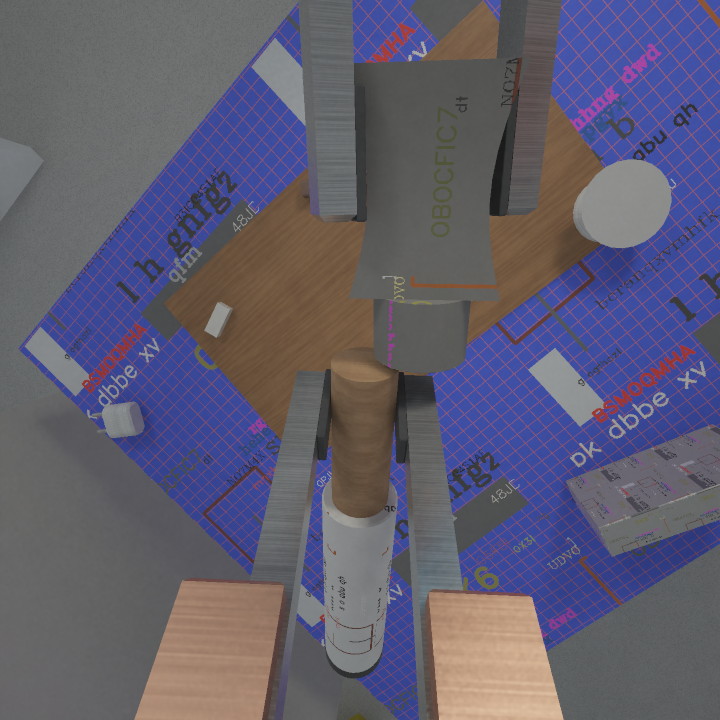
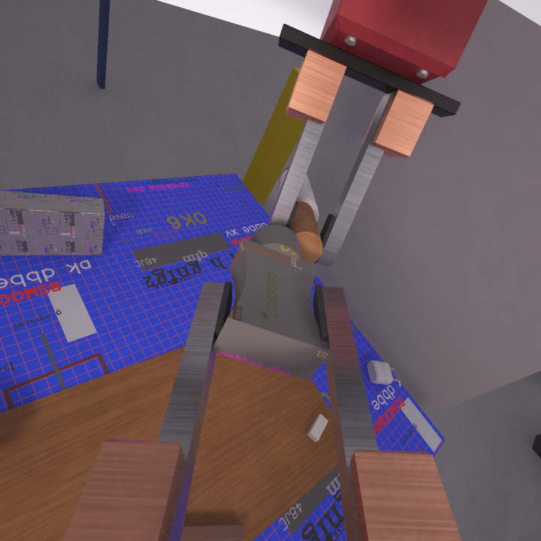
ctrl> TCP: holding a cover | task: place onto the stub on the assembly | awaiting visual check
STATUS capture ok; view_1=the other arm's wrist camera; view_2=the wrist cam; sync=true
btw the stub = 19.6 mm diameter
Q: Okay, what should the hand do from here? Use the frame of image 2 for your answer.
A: Tilt the cover's tail end 7 degrees closer to the camera, pivoting on its leading end. Move the cover 15.6 mm right and 3.1 mm farther from the camera. Then guide it straight on.
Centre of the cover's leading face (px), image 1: x=418, y=354
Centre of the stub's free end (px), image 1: x=365, y=363
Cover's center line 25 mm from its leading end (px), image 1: x=423, y=268
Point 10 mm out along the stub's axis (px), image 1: x=366, y=332
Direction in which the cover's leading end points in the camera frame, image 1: [0.01, 0.91, 0.41]
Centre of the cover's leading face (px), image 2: x=274, y=246
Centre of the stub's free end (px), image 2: x=304, y=248
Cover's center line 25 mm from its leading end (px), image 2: x=273, y=275
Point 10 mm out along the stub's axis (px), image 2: x=305, y=257
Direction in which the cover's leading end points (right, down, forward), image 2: [0.03, -0.58, 0.81]
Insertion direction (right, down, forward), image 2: [0.03, -0.48, 0.88]
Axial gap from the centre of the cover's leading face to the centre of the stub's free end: 1.7 mm
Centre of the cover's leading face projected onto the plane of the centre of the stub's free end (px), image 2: x=274, y=245
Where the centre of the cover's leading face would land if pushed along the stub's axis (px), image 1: x=418, y=359

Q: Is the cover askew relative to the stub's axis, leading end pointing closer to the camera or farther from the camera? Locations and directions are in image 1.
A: Closer

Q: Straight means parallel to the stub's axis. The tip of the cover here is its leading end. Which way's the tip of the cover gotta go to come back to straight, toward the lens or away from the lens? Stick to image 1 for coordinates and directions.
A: Away
